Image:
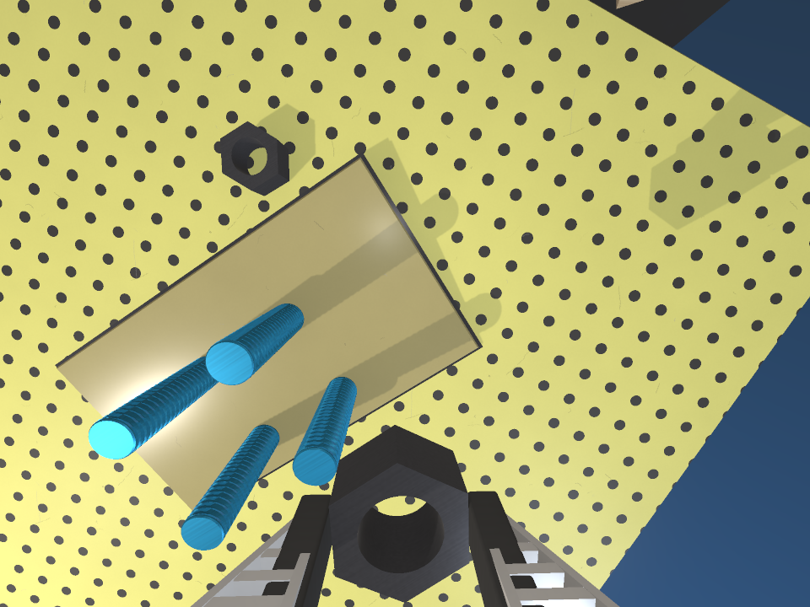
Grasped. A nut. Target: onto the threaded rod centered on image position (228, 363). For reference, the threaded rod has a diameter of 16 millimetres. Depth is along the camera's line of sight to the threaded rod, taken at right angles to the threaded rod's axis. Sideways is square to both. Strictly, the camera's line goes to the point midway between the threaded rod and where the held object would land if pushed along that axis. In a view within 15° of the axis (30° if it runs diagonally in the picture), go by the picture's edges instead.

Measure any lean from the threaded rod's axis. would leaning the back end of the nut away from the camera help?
yes
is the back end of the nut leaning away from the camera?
no
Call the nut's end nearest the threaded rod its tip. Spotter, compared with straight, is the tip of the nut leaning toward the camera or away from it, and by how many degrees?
Away from the camera, 5°
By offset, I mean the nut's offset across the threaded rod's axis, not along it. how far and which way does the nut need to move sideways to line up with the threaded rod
54.7 mm left
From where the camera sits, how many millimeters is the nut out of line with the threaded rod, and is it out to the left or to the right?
54.7 mm, to the right
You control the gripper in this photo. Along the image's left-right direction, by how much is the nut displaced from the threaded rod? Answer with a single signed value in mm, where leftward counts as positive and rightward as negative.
-54.7 mm
